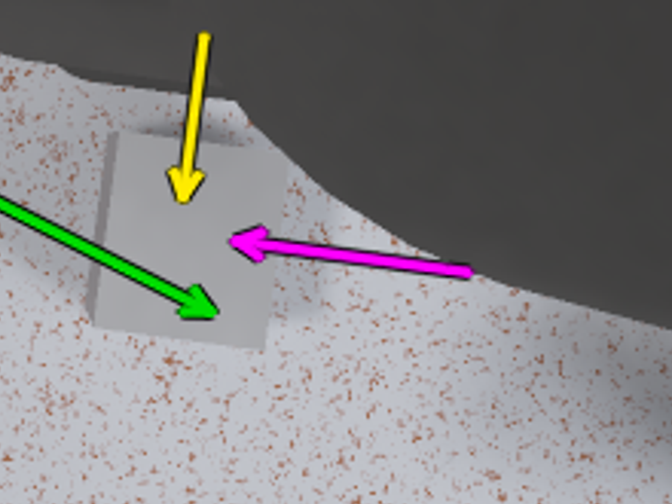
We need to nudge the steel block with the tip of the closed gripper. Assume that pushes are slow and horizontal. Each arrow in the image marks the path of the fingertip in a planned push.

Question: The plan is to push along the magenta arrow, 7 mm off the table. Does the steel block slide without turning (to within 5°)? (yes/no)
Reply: yes
